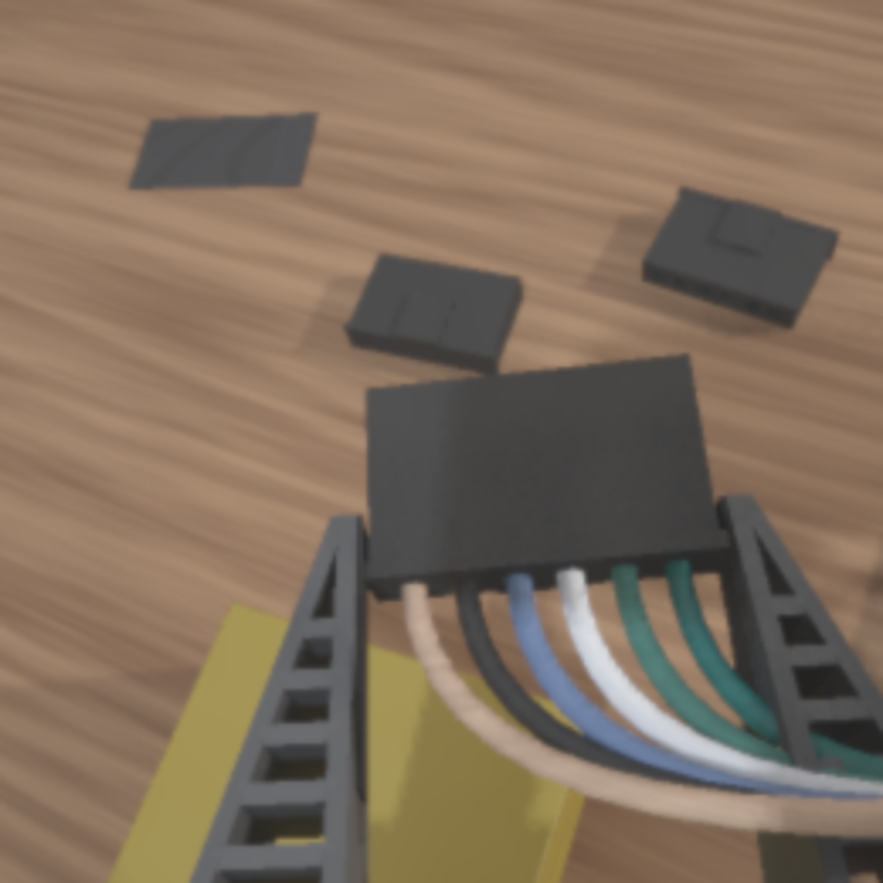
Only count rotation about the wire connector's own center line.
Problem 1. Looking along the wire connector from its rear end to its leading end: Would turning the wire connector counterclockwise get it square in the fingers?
No
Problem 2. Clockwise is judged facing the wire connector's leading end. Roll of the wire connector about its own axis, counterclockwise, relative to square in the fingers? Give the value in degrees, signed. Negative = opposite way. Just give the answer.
-4.8
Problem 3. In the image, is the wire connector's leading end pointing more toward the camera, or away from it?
Away
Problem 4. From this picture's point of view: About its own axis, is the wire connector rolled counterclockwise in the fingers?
Yes
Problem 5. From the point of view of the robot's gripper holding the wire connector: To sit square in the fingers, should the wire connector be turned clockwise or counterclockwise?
Clockwise
